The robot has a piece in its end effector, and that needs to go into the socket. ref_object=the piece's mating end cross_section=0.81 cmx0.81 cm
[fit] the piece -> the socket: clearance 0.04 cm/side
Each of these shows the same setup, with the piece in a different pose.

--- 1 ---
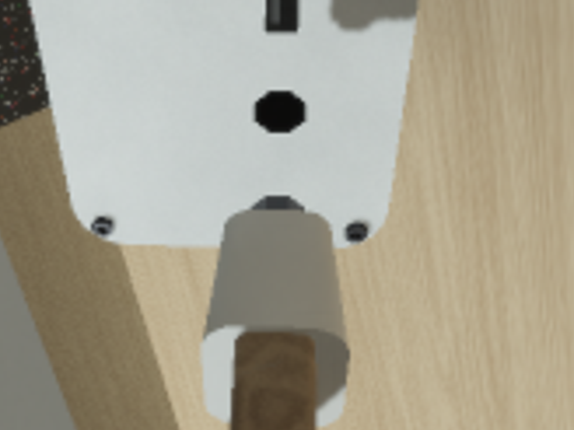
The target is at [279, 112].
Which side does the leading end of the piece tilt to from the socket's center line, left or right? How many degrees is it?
0 degrees
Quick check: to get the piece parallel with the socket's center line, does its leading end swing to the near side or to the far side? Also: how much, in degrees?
0 degrees
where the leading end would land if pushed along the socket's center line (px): [279, 112]
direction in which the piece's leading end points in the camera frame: [0.10, -0.72, 0.69]

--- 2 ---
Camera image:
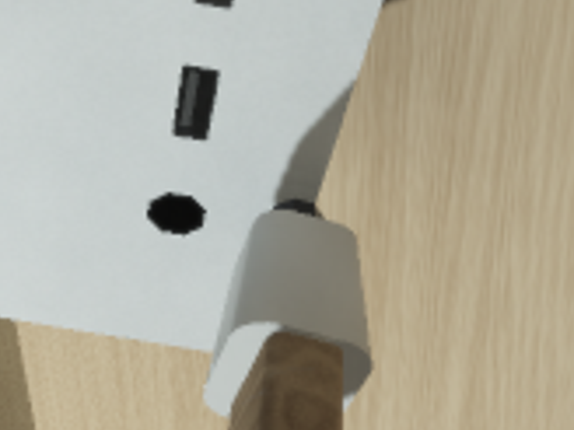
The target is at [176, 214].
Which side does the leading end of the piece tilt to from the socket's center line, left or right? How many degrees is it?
2 degrees right
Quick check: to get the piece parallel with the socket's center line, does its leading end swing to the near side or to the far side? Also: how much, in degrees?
0 degrees
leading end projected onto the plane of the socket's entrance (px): [296, 213]
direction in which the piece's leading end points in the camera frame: [0.15, -0.71, 0.69]

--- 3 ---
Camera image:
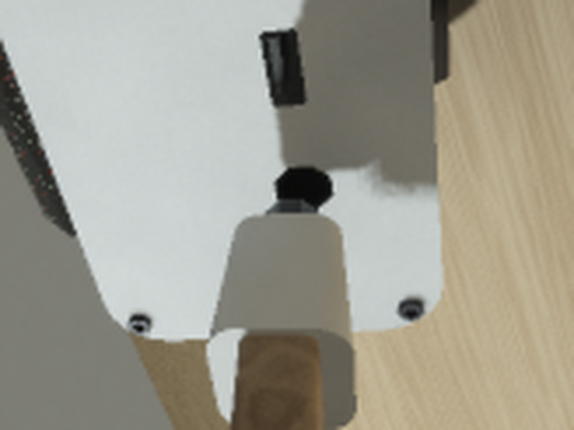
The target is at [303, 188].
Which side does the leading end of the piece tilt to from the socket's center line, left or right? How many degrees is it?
0 degrees
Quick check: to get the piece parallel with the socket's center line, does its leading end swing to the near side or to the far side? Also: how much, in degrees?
3 degrees to the far side
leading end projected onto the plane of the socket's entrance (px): [293, 188]
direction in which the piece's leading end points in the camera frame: [0.13, -0.71, 0.69]

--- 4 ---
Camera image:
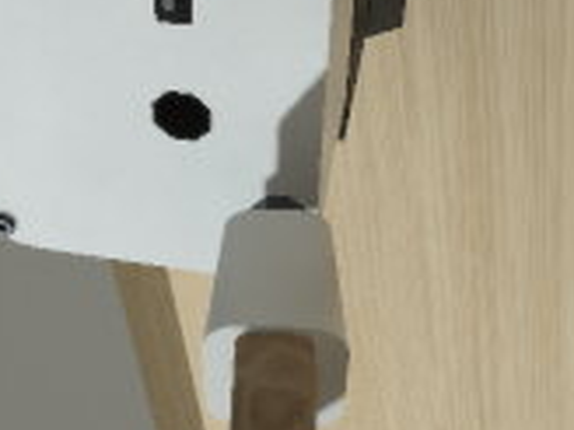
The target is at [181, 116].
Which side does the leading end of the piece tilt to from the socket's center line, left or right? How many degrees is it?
9 degrees left
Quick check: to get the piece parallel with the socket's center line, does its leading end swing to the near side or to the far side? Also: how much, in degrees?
2 degrees to the near side
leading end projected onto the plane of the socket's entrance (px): [280, 203]
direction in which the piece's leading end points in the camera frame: [0.10, -0.72, 0.69]
